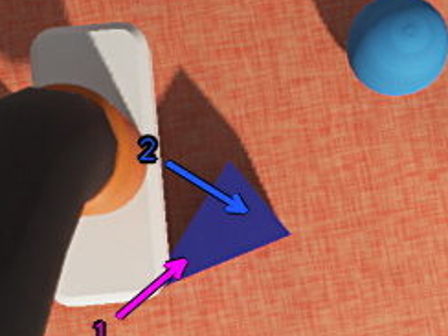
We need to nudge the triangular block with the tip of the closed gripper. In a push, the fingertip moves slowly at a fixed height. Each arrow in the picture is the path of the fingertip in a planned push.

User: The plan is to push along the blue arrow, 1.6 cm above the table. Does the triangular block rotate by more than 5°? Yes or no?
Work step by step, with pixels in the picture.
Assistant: The push goes from (168, 163) to (244, 210).
In the picture, it goes mostly right.
The center of mass is at (222, 227).
The push's line passes above the center of mass.
Pushing right, above the center of mass, turns it clockwise.
Answer: Yes
